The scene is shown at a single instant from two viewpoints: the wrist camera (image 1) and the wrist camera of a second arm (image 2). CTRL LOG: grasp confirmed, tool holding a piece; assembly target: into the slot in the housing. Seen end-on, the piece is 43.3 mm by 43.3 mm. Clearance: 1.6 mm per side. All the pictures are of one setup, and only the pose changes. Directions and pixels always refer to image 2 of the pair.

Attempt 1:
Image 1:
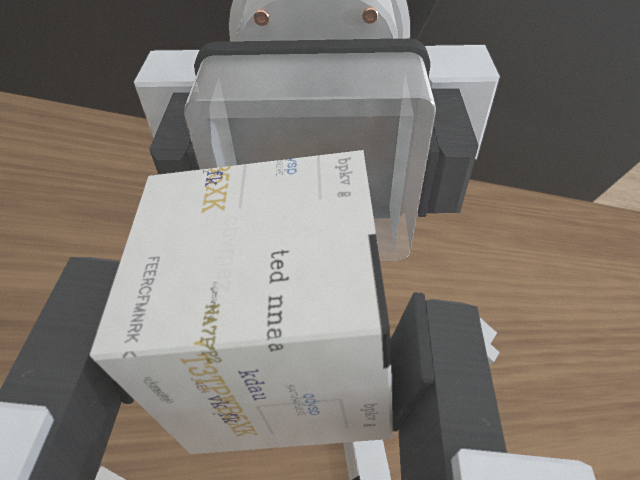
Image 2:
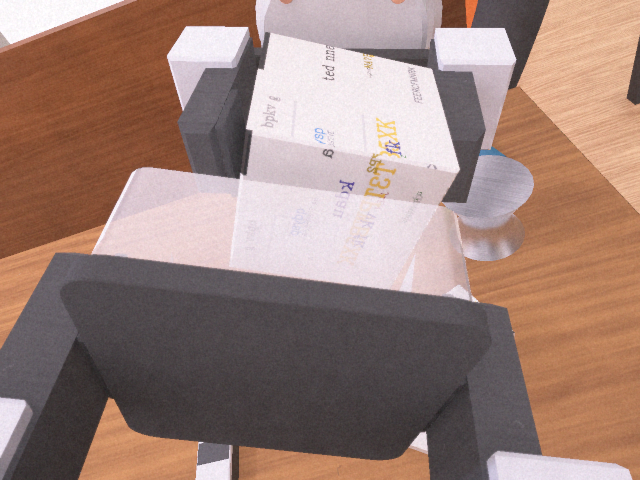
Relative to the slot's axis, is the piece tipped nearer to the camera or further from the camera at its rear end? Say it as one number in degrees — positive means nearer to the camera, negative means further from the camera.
0.2

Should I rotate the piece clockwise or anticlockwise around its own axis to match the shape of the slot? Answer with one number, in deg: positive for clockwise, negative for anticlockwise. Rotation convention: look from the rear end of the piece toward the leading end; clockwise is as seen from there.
5.7

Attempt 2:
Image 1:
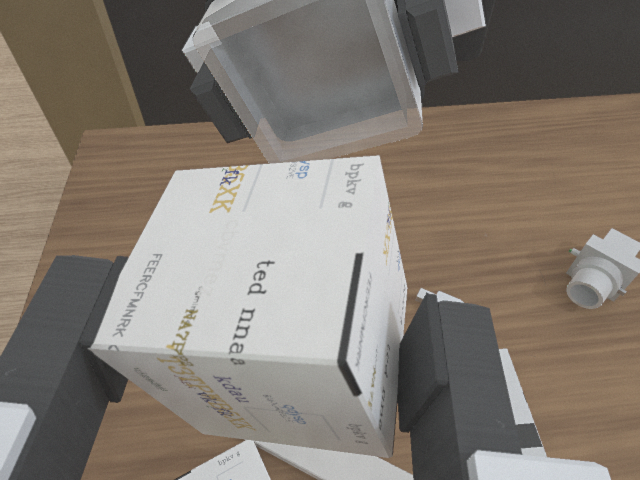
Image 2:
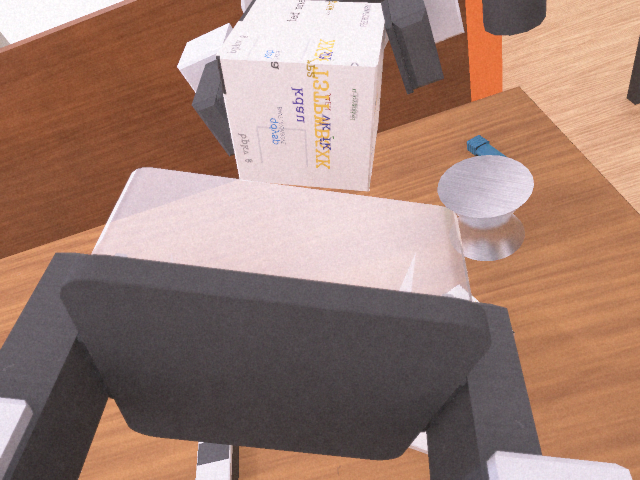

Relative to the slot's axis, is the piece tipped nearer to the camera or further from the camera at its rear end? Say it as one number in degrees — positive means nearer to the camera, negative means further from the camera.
-0.3

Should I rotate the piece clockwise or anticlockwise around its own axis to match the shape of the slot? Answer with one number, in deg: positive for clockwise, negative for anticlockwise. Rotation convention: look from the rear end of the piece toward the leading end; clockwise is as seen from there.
-8.5

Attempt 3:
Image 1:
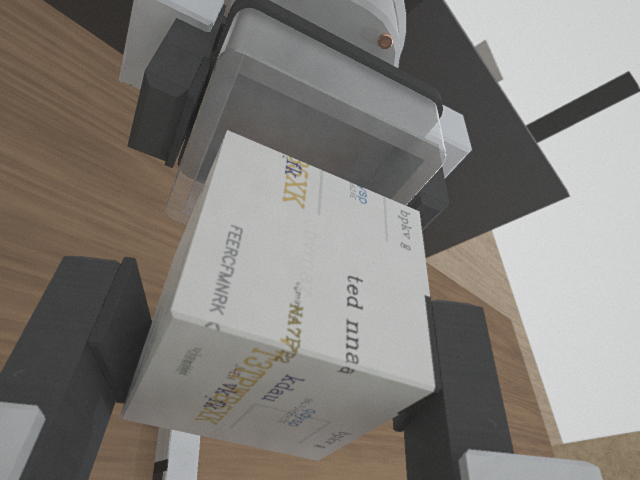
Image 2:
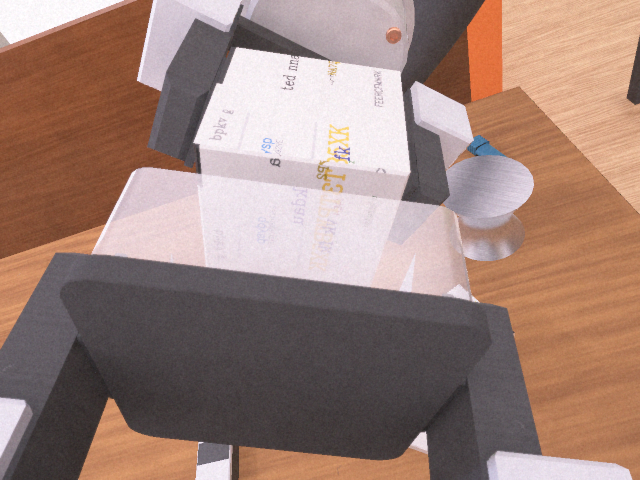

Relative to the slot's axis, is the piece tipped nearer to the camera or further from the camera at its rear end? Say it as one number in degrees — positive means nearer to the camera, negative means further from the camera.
0.0

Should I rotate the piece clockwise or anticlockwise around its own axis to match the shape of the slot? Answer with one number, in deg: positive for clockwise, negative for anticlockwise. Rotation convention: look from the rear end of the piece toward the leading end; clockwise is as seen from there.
0.0

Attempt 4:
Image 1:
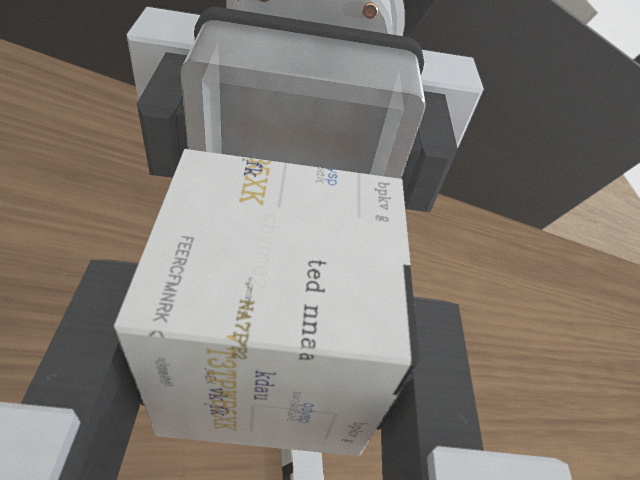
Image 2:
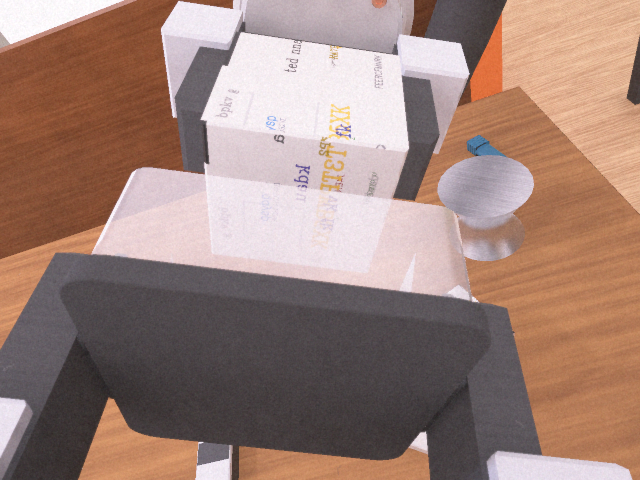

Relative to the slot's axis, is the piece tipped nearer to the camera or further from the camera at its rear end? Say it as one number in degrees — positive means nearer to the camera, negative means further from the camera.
0.0

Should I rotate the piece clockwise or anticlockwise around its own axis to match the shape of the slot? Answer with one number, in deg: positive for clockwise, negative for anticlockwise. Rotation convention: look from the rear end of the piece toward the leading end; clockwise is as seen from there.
0.0

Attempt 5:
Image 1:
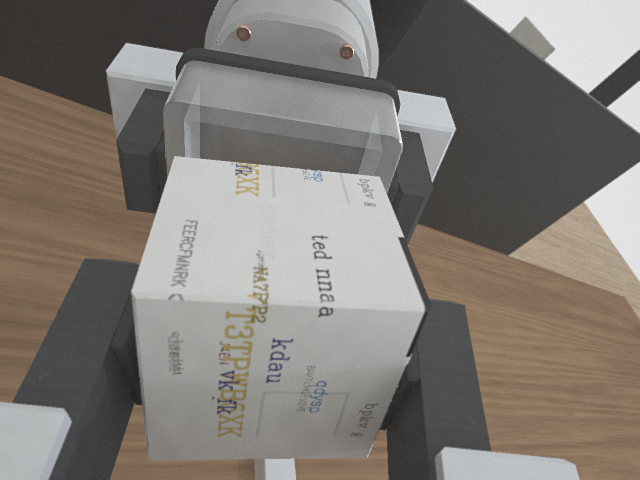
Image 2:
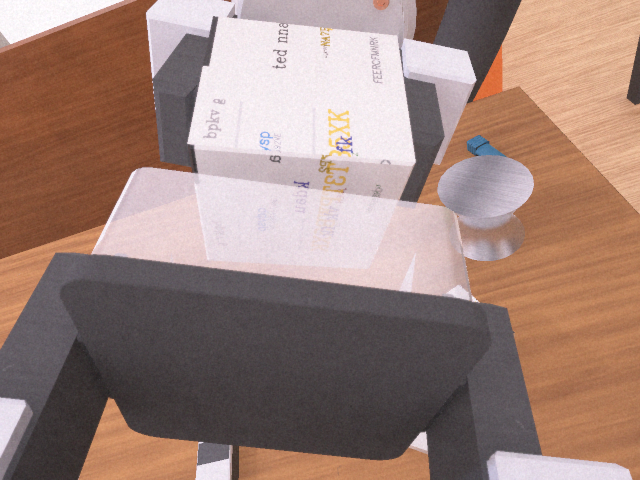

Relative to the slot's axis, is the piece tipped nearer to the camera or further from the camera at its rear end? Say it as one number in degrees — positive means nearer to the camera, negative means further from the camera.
8.9

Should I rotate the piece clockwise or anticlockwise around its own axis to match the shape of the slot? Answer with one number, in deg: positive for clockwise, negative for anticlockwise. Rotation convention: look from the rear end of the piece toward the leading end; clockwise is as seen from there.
0.1
